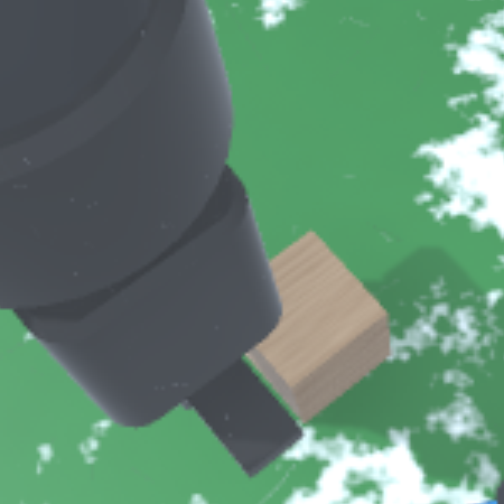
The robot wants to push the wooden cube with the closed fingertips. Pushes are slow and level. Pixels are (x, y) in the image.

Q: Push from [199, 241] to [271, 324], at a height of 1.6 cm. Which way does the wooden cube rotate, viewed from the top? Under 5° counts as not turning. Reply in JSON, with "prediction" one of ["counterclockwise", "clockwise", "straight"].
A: {"prediction": "counterclockwise"}
